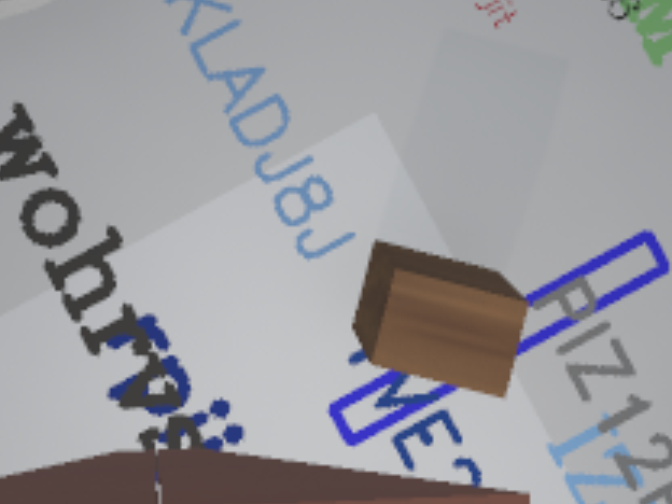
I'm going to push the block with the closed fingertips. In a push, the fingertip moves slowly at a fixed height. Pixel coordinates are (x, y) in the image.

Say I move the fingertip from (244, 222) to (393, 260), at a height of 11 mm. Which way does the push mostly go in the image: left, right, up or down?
right

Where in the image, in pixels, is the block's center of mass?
(436, 315)

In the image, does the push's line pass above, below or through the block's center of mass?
Above it

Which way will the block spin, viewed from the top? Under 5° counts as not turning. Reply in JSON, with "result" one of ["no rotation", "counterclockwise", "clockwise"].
{"result": "clockwise"}
